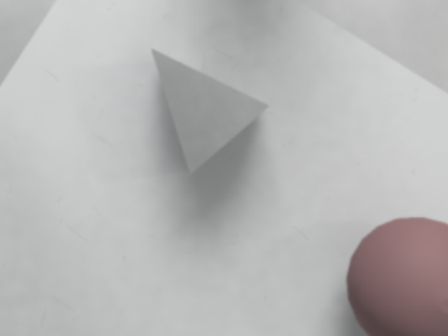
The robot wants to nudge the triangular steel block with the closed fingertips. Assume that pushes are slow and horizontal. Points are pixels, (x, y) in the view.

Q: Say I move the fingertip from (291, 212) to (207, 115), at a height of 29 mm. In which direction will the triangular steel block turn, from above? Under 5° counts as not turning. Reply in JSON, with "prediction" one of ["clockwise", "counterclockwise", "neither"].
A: {"prediction": "neither"}
